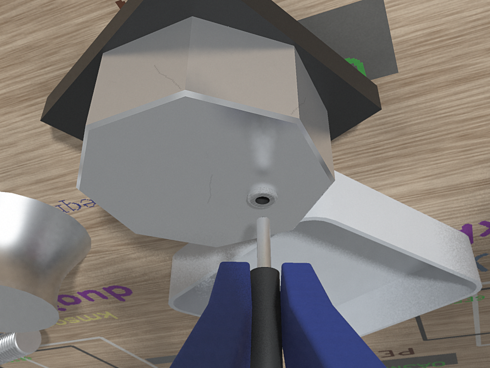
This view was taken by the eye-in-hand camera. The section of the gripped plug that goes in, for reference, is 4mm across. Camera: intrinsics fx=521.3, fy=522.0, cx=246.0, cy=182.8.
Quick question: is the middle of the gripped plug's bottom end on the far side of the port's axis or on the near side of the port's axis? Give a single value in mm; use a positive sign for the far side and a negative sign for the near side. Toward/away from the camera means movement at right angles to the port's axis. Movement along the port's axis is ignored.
-0.7
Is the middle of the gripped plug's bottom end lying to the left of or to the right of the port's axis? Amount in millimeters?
0.2 mm right
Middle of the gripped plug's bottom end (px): [263, 218]
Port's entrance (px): [262, 200]
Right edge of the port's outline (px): [269, 200]
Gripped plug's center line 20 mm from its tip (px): [264, 280]
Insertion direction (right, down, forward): [0.00, -0.82, 0.58]
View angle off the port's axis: 56.7 degrees
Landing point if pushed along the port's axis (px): [262, 199]
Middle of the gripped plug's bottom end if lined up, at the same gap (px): [262, 220]
